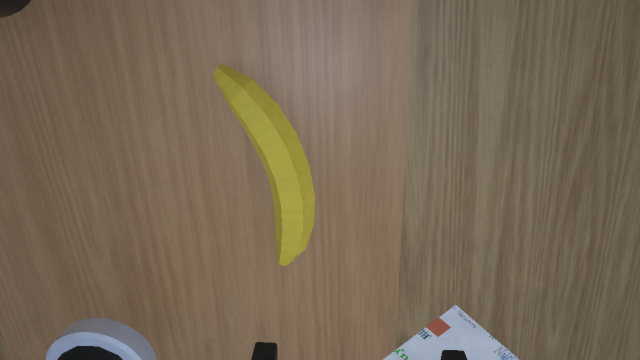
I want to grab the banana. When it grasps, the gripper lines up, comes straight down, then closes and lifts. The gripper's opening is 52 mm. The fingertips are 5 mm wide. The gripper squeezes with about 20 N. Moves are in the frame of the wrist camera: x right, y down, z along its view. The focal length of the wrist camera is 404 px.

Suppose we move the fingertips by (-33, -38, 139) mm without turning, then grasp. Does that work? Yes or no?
No

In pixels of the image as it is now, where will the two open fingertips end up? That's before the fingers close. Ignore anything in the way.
(250, 205) and (328, 208)

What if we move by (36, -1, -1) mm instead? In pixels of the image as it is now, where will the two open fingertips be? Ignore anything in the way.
(390, 349) and (555, 356)

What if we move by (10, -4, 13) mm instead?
(310, 325) and (458, 331)

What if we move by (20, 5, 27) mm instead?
(337, 334) and (471, 340)
